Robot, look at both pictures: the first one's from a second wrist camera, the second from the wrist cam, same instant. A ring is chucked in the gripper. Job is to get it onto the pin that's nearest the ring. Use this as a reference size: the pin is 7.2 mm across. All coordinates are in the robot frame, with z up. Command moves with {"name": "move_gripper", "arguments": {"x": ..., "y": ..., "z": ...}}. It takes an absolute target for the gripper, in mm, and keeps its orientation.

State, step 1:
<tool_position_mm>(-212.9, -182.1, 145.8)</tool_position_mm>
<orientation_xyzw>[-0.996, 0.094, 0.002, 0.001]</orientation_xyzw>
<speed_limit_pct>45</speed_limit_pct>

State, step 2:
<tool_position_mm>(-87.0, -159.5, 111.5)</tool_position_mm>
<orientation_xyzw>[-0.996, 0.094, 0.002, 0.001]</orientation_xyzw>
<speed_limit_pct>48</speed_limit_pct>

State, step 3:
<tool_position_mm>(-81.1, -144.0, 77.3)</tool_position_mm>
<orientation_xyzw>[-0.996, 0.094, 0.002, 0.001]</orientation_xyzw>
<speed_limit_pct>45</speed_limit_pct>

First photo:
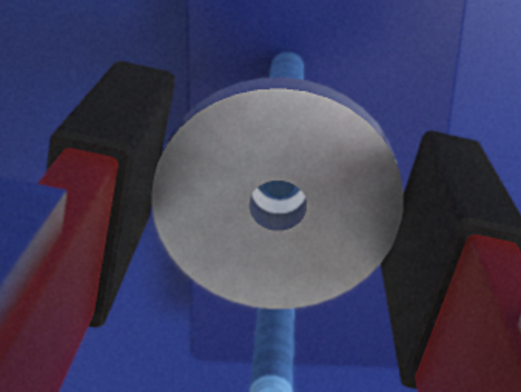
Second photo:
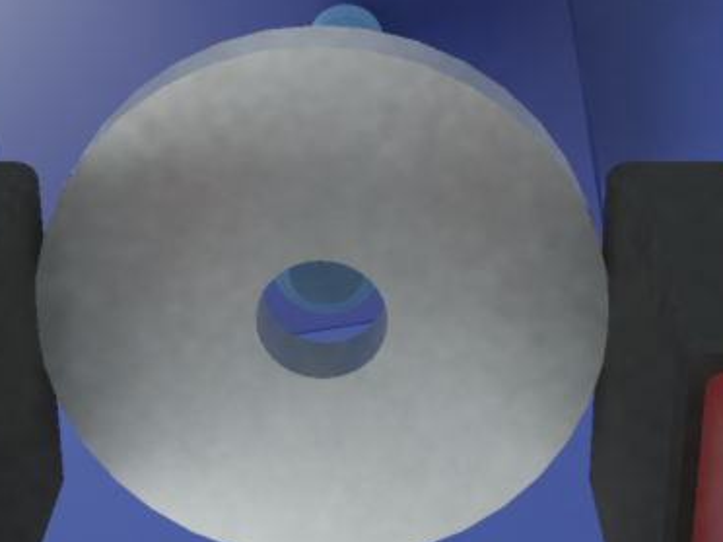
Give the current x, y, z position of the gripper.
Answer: (-81.1, -144.0, 77.3)
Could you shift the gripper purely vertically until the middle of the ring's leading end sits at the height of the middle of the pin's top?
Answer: {"name": "move_gripper", "arguments": {"x": -81.1, "y": -144.0, "z": 75.4}}
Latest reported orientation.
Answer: [-0.996, 0.094, 0.002, 0.001]
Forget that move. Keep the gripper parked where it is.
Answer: {"name": "move_gripper", "arguments": {"x": -81.1, "y": -144.0, "z": 77.3}}
